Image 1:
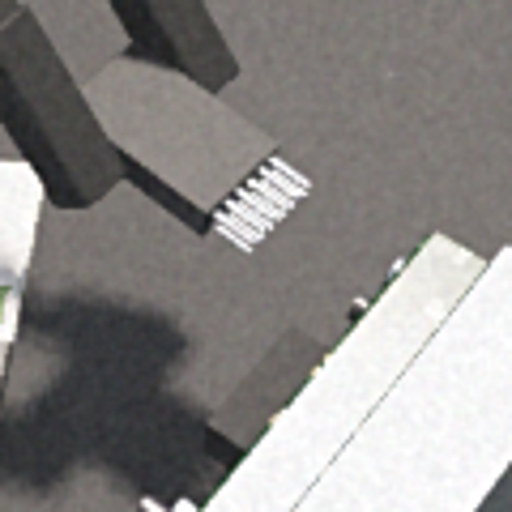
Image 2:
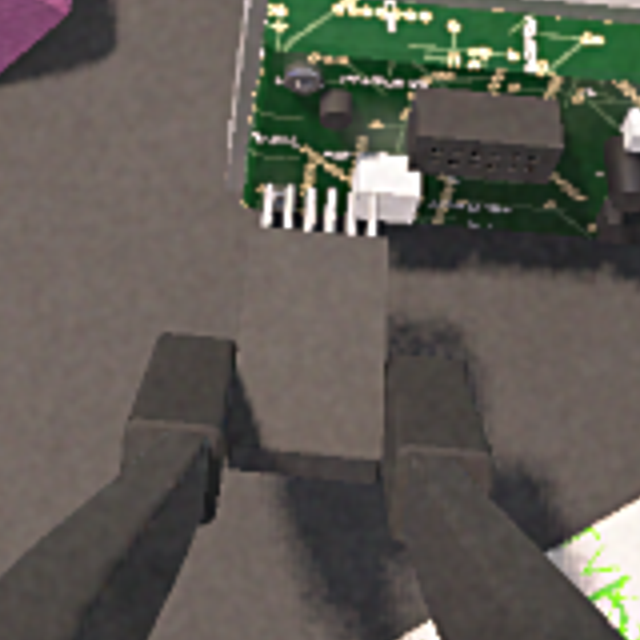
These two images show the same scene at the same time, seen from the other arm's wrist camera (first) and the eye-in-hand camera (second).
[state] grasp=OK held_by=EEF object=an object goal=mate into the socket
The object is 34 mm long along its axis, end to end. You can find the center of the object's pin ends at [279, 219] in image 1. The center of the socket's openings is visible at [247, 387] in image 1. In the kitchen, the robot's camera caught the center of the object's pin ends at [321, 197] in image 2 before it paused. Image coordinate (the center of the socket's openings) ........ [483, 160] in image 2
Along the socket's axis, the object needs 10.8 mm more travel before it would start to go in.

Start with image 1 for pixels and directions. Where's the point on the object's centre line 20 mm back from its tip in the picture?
[169, 137]

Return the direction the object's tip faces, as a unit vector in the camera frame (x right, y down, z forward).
[0.74, 0.58, -0.33]

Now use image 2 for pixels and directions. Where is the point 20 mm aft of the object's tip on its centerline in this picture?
[311, 345]

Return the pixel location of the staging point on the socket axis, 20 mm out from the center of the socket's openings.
[492, 301]

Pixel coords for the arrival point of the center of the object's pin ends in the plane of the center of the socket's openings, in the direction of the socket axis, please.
[323, 124]

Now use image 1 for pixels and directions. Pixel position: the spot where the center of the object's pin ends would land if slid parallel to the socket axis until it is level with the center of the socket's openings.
[343, 260]

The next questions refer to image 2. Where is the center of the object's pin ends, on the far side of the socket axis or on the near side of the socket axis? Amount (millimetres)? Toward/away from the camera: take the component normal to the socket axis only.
9 mm to the near side

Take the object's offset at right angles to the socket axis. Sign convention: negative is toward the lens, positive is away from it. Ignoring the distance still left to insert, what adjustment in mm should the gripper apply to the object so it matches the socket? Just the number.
9

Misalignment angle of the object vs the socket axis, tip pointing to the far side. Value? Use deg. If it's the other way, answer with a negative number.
+4

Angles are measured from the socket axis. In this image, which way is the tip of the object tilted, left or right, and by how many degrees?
Right, 2 degrees

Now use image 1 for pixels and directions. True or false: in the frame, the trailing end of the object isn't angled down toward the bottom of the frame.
True

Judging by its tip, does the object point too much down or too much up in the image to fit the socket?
down
